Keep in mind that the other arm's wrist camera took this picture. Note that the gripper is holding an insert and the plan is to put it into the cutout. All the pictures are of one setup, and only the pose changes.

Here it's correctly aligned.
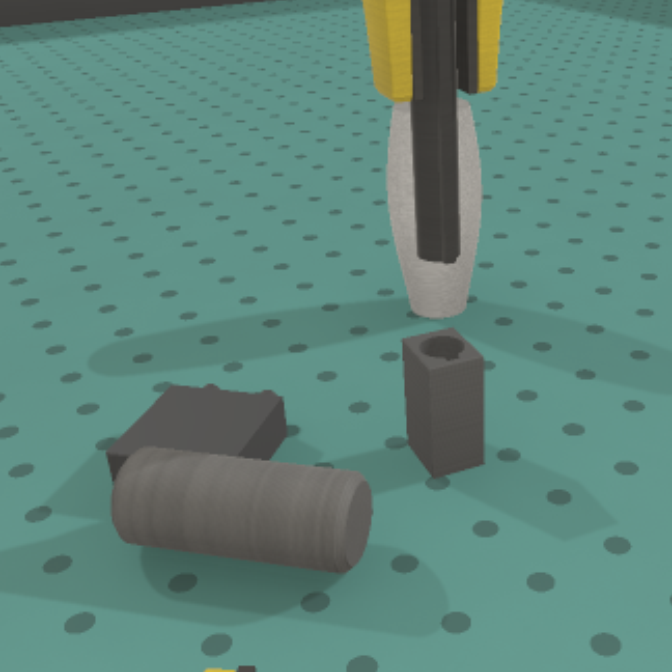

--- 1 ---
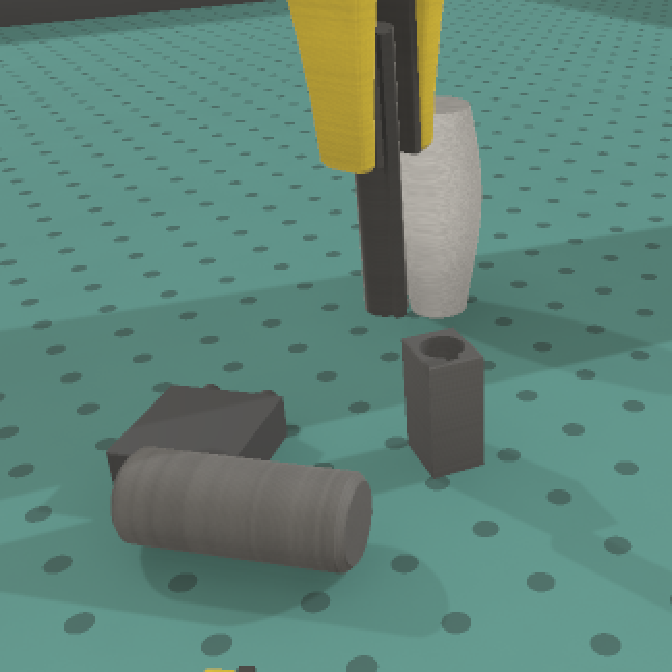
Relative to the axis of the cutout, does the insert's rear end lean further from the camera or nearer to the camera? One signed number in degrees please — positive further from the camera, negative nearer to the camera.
-4

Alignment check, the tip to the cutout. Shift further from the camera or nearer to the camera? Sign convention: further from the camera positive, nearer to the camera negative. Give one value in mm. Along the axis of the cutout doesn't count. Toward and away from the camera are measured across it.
0.7

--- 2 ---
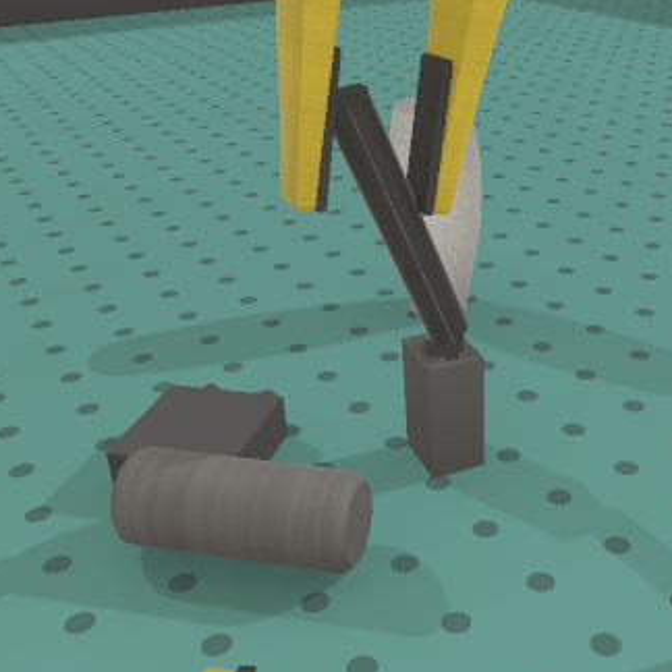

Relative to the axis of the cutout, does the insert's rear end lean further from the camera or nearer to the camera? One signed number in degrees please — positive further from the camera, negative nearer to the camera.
-13

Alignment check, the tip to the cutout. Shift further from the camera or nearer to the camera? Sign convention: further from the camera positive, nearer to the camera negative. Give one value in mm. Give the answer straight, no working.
-0.6

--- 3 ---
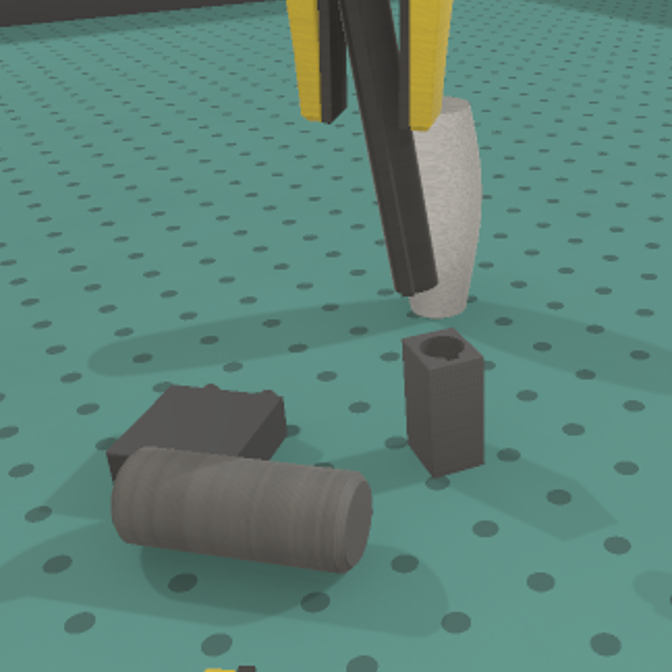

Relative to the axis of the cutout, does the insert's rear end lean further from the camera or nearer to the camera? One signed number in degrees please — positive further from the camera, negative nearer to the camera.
4

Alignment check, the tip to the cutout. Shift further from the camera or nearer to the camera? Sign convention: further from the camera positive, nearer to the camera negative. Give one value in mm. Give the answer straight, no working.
10.1

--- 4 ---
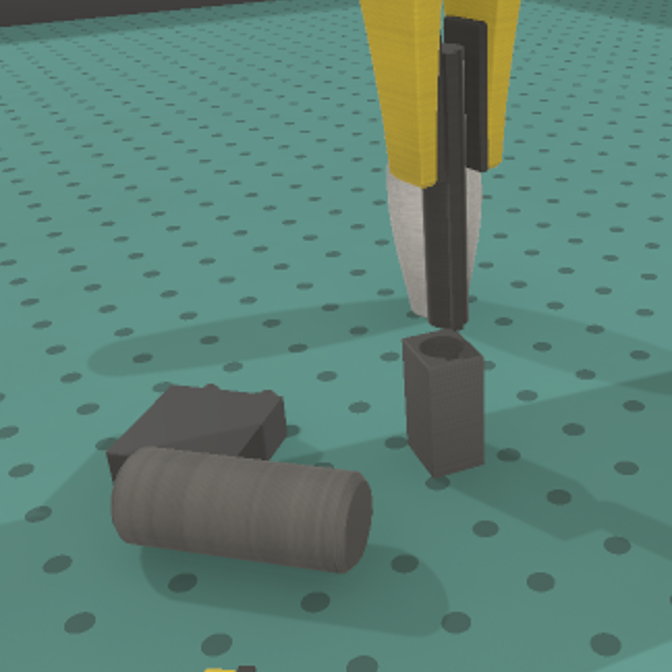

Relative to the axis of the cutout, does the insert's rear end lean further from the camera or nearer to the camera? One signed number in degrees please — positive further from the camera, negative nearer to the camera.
0

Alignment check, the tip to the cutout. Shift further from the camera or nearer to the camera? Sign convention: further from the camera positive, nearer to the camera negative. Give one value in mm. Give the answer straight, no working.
-3.2

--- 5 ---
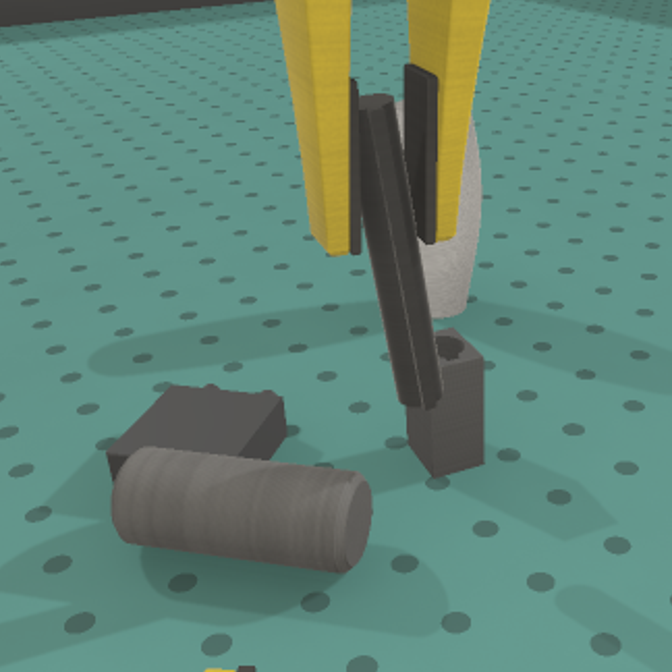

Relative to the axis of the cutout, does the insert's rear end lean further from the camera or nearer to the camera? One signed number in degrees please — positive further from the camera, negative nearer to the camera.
-1

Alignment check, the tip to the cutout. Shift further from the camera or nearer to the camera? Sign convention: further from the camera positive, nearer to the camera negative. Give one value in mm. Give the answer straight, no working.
29.4

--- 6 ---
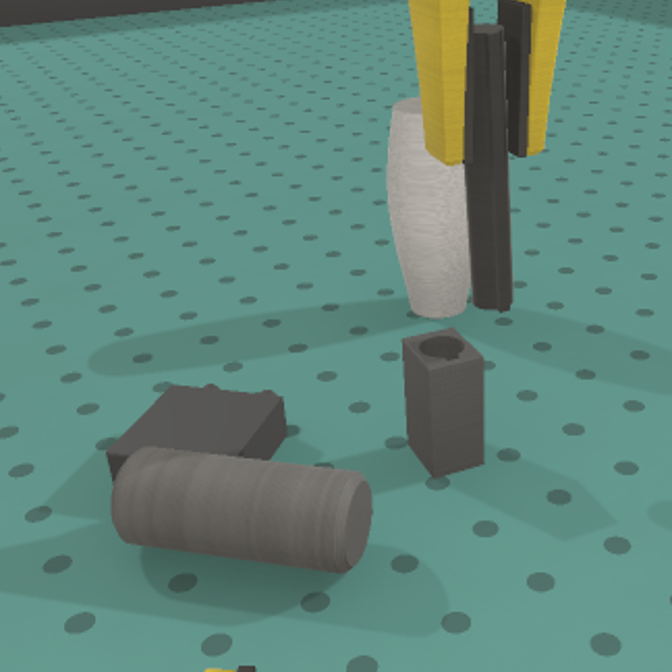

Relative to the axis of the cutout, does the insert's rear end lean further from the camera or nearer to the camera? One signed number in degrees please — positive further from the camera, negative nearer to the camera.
-1

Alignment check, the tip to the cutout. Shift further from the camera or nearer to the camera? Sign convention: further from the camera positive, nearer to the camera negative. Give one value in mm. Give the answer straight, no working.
-6.0

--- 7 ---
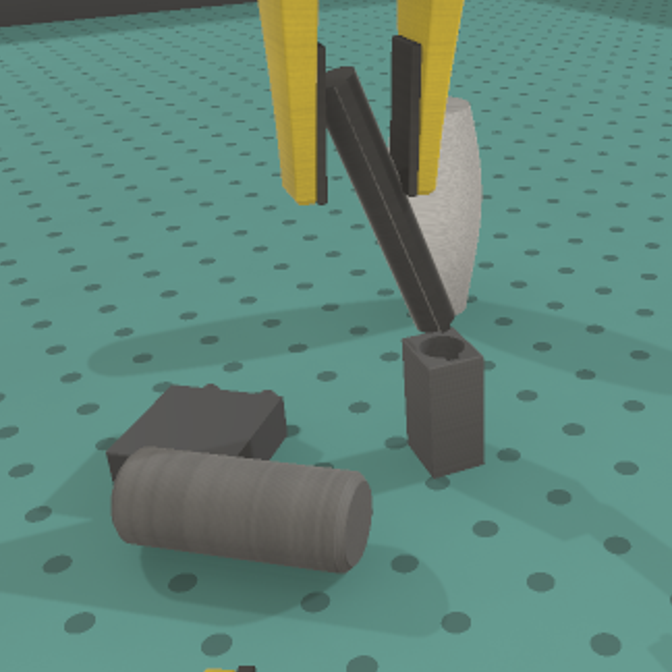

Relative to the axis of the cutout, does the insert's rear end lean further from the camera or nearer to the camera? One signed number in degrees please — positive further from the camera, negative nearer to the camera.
-9

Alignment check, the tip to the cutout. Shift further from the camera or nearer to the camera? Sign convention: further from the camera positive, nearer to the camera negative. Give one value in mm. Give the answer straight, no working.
-3.8
